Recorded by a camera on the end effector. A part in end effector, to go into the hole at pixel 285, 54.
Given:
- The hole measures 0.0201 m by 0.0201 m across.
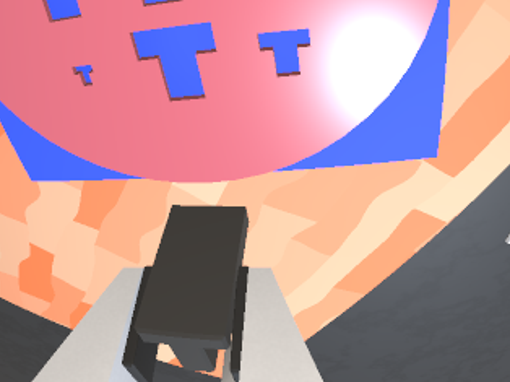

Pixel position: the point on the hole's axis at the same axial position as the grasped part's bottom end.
(279, 225)
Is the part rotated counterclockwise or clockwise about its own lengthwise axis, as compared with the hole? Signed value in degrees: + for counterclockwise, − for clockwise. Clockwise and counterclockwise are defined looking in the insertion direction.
-2
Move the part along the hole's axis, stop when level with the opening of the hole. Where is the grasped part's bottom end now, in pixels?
(246, 58)
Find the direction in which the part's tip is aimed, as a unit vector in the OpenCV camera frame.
[0.07, -0.55, 0.83]
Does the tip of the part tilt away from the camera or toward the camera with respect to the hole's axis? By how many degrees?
1 degree toward
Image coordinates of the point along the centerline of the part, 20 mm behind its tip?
(200, 297)
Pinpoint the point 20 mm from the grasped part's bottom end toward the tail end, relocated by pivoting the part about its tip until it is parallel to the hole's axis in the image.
(203, 297)
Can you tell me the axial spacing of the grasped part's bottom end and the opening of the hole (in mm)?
87.5
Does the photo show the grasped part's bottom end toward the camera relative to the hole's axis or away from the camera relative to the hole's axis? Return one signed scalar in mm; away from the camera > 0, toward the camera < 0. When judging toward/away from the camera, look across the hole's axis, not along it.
3.9
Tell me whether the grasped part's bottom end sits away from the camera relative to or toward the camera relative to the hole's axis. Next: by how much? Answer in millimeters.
3.9 mm away
